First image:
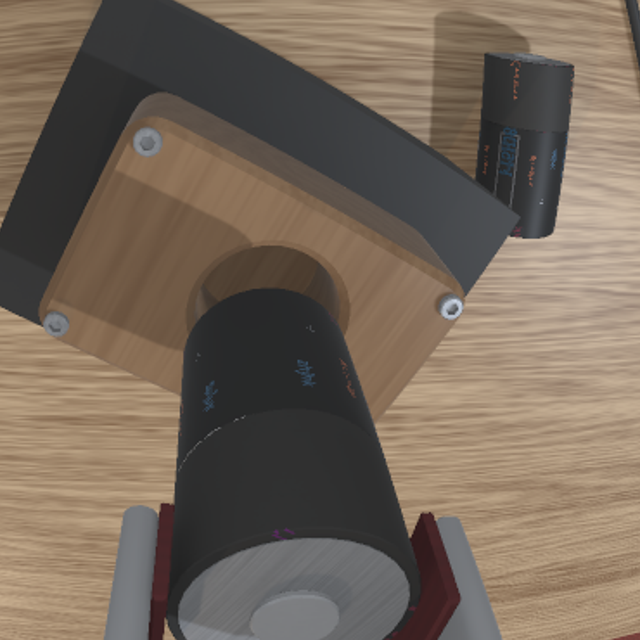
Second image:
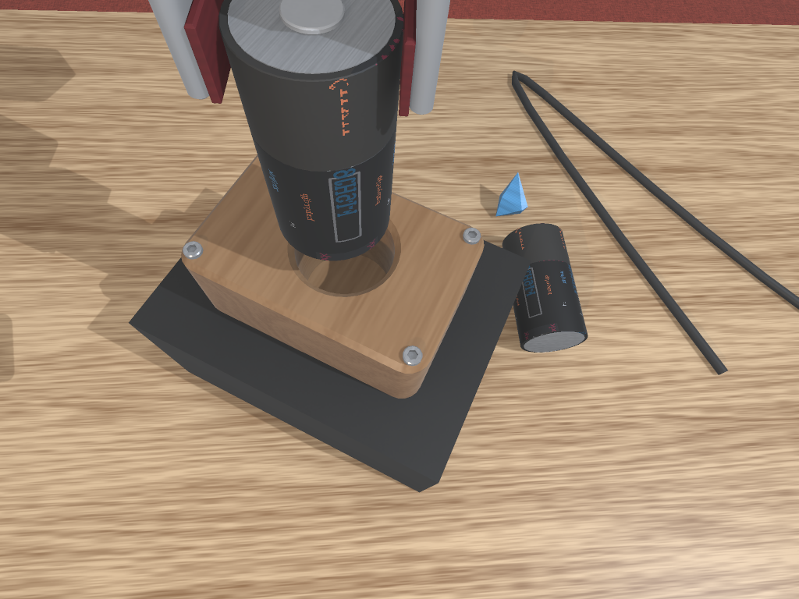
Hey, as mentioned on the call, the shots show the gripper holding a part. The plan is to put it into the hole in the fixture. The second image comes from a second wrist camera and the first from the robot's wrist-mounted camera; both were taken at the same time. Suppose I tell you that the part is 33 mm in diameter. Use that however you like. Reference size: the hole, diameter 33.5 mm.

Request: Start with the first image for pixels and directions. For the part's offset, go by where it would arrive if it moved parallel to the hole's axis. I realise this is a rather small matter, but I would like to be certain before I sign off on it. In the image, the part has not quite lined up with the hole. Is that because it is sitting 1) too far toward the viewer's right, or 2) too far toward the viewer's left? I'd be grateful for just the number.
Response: 2

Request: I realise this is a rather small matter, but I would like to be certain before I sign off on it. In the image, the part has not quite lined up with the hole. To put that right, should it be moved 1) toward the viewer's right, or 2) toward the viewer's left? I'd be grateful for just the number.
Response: 1

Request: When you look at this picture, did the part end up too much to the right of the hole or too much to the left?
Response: left
